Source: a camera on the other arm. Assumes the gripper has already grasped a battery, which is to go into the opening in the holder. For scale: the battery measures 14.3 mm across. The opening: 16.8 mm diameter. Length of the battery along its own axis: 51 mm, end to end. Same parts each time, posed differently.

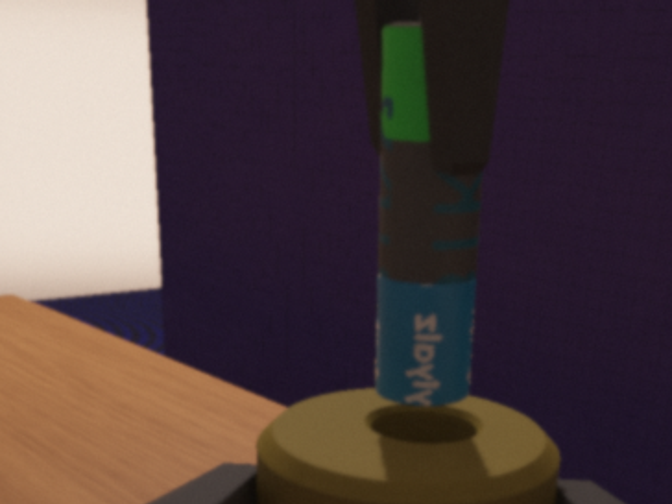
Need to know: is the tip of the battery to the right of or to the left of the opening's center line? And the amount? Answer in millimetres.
Left, 0.6 mm

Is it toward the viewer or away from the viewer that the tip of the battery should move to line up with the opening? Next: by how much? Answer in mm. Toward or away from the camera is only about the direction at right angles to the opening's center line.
Away, 0.9 mm

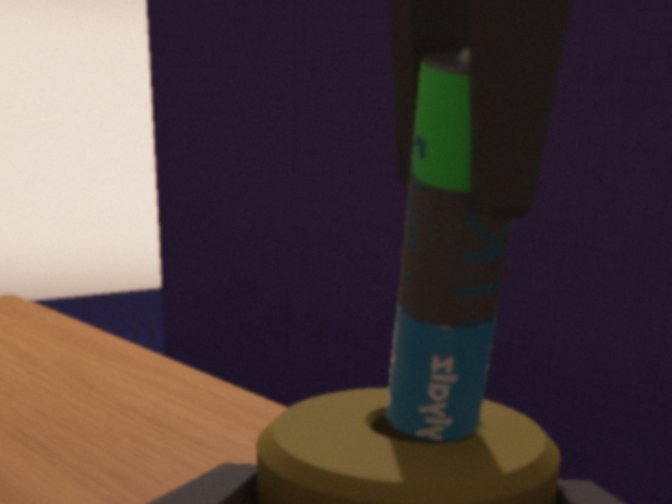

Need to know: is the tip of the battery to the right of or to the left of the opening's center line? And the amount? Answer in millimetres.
Right, 1.3 mm

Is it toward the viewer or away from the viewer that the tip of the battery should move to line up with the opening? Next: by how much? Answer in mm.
Away, 2.5 mm

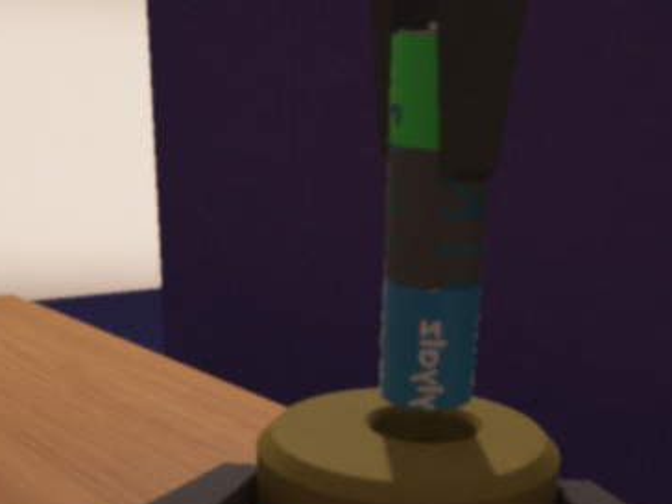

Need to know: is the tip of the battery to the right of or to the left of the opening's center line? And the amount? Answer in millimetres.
0.0 mm

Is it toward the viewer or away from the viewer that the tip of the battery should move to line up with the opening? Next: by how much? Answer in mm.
0.0 mm

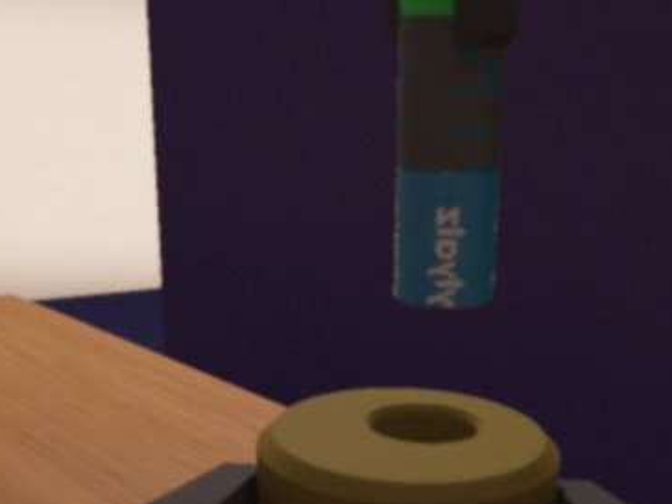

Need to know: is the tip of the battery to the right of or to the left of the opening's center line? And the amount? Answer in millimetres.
Right, 1.7 mm

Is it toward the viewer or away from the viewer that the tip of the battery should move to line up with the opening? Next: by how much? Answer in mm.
Away, 1.8 mm

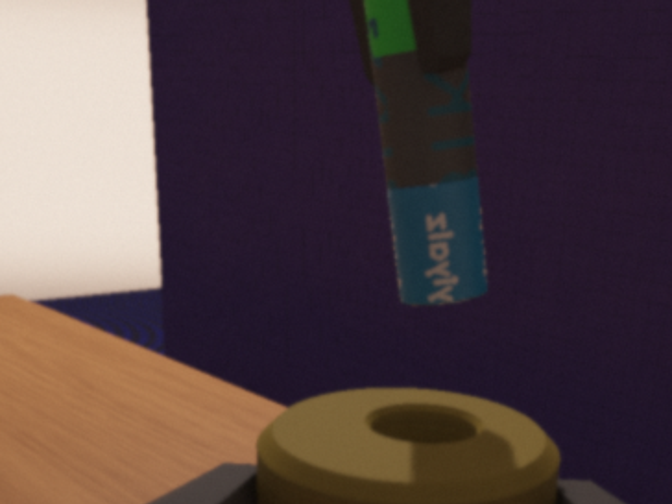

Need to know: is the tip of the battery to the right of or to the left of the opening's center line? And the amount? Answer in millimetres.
Right, 2.0 mm

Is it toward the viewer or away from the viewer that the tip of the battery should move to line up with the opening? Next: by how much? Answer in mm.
Toward, 16.7 mm

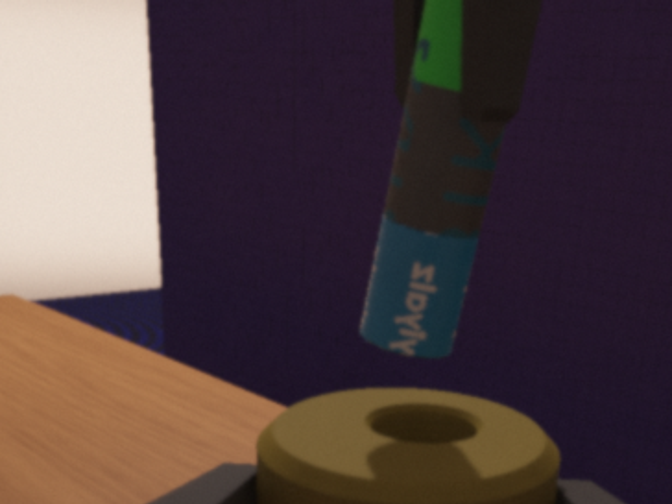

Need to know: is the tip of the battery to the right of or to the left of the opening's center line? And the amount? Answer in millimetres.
Left, 3.6 mm

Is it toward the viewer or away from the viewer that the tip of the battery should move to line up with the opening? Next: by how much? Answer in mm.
Toward, 3.0 mm

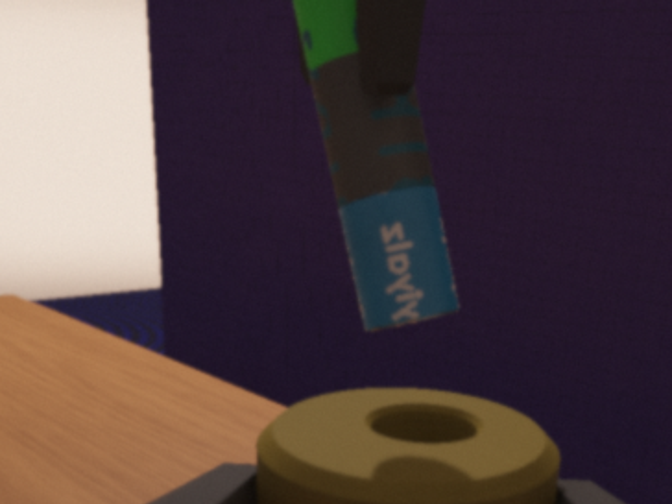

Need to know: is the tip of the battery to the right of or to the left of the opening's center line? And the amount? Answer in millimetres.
Left, 2.6 mm

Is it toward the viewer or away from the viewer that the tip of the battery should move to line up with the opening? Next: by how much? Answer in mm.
Away, 0.5 mm

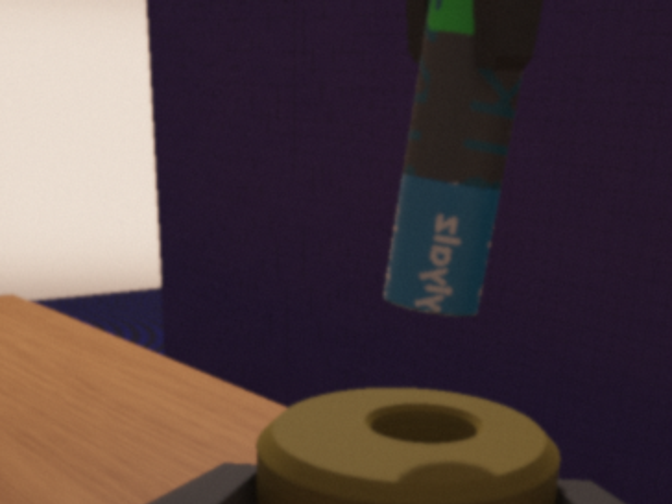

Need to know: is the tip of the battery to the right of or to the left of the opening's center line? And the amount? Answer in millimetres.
Left, 0.1 mm

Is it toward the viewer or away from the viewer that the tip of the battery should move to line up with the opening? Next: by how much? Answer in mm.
Toward, 2.3 mm
